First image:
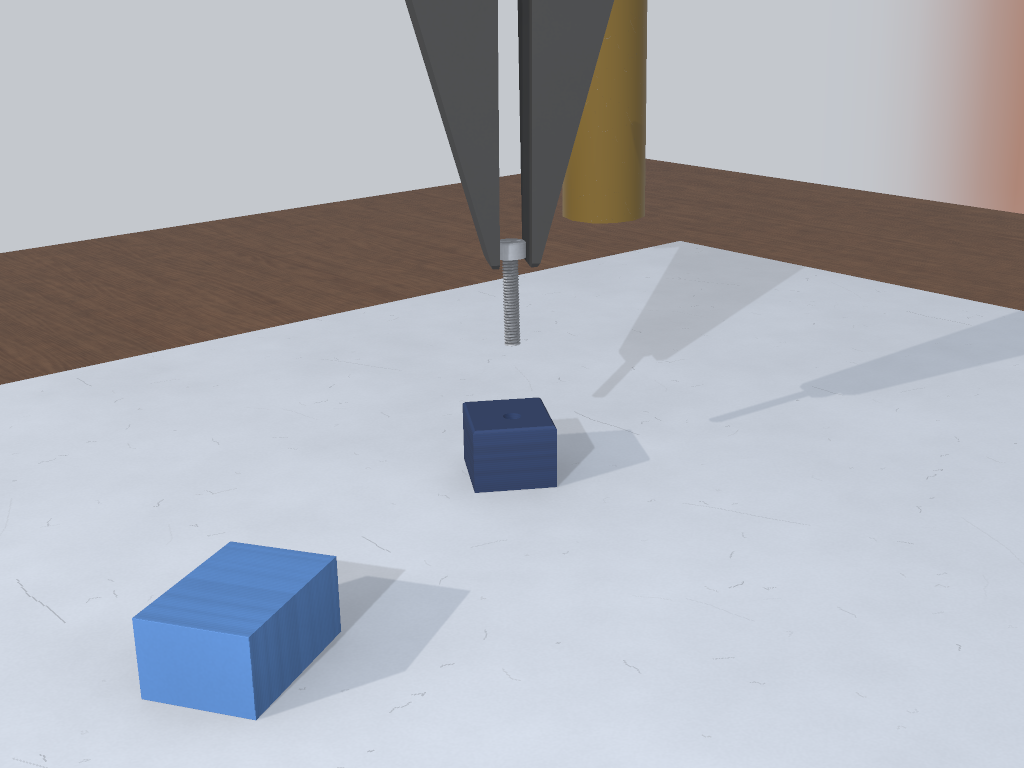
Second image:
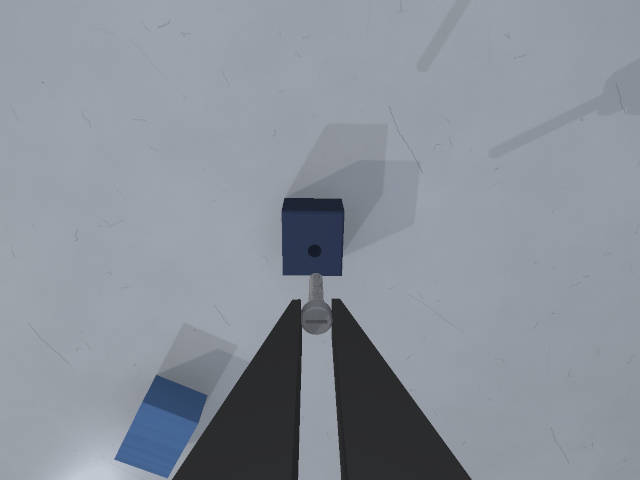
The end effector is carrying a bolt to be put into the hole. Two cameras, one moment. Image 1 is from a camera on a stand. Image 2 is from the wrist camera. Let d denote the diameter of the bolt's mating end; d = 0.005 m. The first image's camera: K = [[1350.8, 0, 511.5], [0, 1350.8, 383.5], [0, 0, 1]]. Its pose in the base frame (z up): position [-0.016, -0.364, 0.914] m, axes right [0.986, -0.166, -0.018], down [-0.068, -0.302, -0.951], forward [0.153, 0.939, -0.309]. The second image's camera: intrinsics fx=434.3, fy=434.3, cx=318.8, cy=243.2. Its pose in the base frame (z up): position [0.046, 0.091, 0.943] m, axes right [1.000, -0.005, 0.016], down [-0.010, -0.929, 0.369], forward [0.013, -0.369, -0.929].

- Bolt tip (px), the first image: (512, 344)
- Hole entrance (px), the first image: (512, 416)
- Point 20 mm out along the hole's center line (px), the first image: (511, 353)
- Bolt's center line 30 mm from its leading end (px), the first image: (509, 245)
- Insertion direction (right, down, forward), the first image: [0.02, 0.95, 0.31]
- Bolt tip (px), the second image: (315, 278)
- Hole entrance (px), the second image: (314, 251)
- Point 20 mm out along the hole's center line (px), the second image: (314, 271)
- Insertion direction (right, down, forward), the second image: [-0.02, -0.37, 0.93]
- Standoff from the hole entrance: 23.3 mm
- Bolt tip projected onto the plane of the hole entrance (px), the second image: (315, 253)
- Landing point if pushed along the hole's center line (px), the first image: (513, 417)
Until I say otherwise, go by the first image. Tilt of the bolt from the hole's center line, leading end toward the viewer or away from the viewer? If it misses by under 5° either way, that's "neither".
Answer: neither
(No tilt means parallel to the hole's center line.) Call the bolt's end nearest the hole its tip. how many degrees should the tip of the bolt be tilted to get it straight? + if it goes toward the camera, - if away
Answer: -2°
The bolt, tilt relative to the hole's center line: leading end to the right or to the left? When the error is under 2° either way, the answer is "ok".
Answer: ok
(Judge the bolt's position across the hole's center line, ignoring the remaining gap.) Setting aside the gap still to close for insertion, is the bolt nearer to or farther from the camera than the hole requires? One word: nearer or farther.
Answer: nearer
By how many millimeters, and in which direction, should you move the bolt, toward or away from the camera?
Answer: 1.2 mm away from the camera
